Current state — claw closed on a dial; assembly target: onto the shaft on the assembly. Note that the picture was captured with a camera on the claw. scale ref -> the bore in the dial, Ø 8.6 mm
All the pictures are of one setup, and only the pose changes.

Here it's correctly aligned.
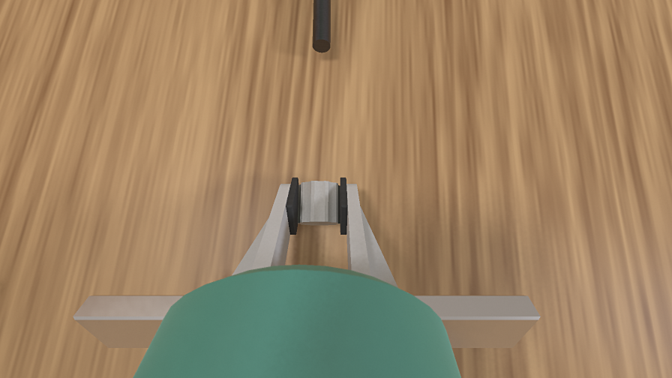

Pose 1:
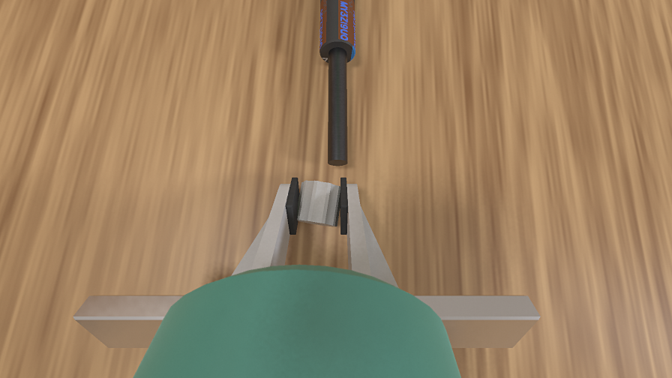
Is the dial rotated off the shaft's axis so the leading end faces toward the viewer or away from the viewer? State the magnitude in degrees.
toward, 2°

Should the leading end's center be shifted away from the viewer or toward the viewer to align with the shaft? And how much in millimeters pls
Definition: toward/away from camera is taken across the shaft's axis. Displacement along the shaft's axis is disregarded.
0.0 mm

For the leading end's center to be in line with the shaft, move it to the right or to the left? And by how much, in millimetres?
right, 6.2 mm
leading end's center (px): (322, 185)

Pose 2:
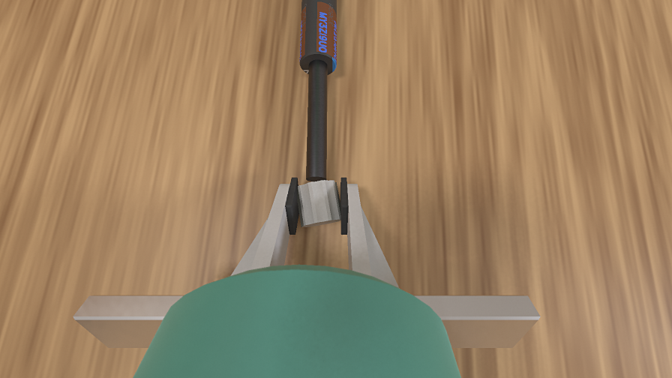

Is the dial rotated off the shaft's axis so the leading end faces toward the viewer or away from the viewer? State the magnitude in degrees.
toward, 1°

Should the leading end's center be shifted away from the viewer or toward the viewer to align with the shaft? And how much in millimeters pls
toward, 1.3 mm
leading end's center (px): (316, 185)

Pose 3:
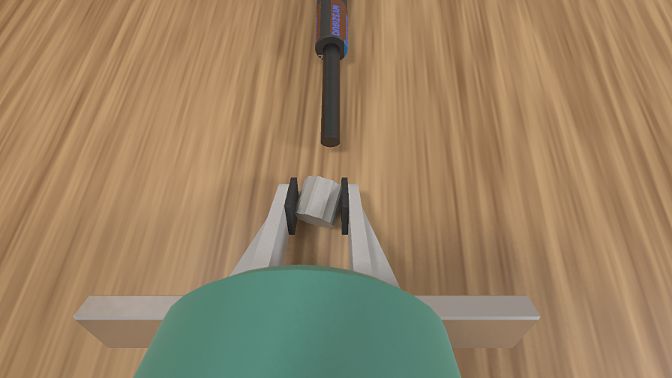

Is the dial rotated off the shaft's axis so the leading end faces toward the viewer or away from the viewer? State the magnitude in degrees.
toward, 1°

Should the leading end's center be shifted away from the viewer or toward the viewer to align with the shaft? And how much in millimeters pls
toward, 1.2 mm

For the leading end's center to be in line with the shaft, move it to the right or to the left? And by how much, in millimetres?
right, 2.0 mm
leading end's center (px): (324, 185)

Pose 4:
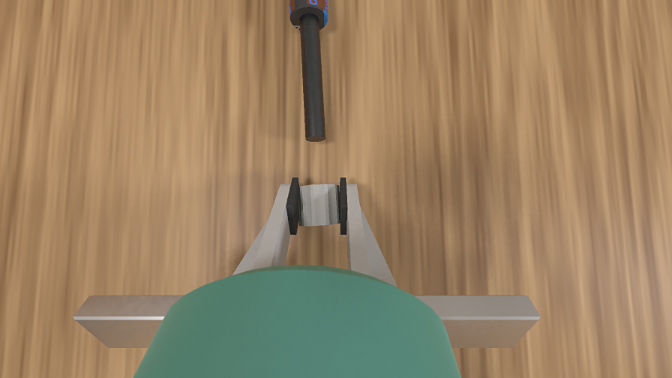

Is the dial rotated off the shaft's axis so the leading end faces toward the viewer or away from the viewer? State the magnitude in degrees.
0°

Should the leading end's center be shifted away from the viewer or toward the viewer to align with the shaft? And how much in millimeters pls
0.0 mm

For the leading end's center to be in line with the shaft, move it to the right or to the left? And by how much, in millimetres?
0.0 mm
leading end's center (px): (318, 186)

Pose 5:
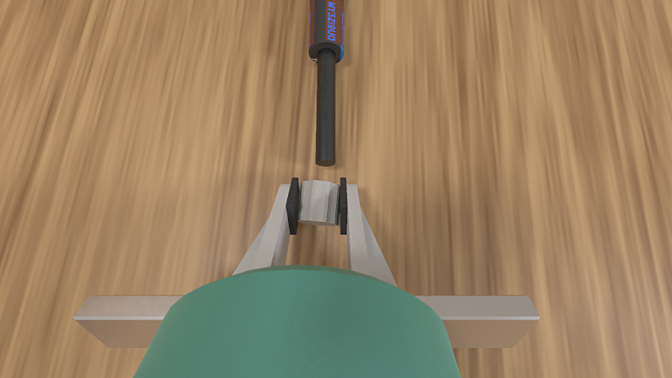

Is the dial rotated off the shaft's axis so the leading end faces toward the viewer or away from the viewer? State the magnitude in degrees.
0°

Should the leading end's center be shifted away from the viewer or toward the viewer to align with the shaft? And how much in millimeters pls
0.0 mm

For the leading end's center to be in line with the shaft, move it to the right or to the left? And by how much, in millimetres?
right, 1.6 mm
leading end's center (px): (321, 185)

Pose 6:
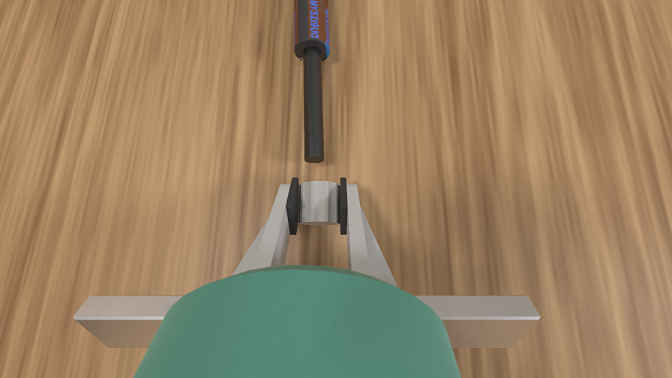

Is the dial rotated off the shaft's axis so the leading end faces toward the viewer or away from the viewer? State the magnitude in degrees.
toward, 1°

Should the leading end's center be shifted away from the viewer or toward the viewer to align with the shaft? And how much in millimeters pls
away, 0.5 mm

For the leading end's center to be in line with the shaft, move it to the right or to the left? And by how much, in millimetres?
left, 1.9 mm
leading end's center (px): (319, 185)

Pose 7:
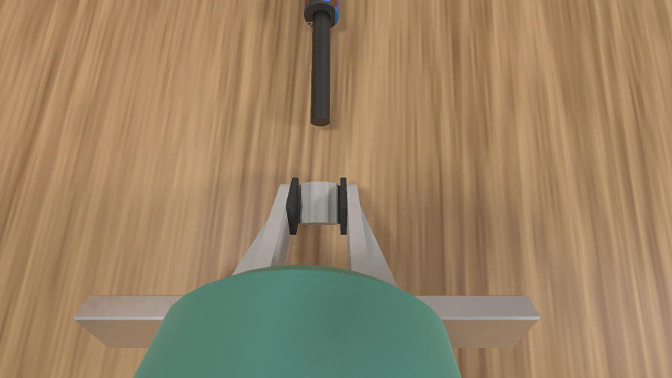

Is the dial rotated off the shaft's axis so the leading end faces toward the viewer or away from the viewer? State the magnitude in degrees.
0°

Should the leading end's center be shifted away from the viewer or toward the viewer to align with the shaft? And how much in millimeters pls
0.0 mm

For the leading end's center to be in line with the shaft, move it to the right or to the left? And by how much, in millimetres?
0.0 mm
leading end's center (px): (319, 185)
